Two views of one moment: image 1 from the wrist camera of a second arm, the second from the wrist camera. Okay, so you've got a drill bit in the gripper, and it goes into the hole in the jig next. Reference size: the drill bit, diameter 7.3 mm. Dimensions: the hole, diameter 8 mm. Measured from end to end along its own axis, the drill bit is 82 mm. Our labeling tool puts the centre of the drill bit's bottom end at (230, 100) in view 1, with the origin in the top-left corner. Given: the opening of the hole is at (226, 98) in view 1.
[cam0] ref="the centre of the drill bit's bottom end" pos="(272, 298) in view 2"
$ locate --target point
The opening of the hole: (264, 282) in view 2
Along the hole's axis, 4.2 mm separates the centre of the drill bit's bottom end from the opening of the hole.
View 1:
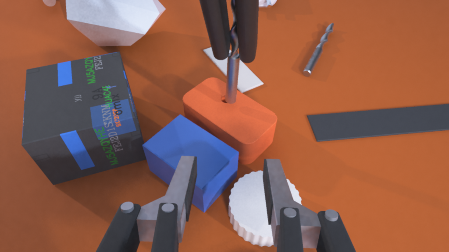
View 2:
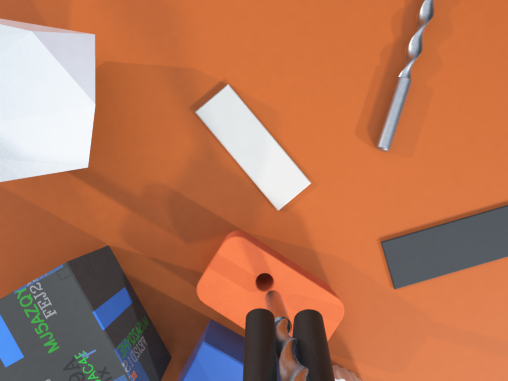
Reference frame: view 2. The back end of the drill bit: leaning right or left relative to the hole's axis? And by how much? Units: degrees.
right, 1.4°
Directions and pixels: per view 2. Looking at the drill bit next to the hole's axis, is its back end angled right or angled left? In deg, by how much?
right, 1.4°
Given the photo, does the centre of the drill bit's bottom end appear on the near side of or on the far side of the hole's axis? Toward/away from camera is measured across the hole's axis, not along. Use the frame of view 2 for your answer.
far side
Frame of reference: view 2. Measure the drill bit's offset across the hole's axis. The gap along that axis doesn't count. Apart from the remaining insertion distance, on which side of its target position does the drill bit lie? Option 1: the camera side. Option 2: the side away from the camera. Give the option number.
2
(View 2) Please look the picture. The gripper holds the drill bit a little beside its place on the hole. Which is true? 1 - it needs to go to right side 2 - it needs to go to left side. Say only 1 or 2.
2
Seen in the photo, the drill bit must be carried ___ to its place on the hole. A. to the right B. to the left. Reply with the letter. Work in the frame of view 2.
B
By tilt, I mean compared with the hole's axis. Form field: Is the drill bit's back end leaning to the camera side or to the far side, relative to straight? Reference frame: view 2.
The back end leans 1.5° to the camera side.
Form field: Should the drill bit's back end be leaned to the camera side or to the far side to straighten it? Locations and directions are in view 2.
The back end should be leaned 1.5° to the far side.
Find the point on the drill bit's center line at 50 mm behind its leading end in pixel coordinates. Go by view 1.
(235, 34)
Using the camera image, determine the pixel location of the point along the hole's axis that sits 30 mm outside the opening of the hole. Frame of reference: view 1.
(227, 63)
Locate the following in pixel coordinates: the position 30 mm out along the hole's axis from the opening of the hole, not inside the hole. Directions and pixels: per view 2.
(267, 303)
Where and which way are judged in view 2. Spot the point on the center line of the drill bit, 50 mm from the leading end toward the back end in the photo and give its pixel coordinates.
(285, 343)
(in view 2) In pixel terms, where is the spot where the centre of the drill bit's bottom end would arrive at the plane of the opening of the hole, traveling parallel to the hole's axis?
(272, 295)
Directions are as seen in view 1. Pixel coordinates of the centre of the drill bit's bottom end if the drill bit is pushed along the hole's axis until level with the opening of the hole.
(230, 105)
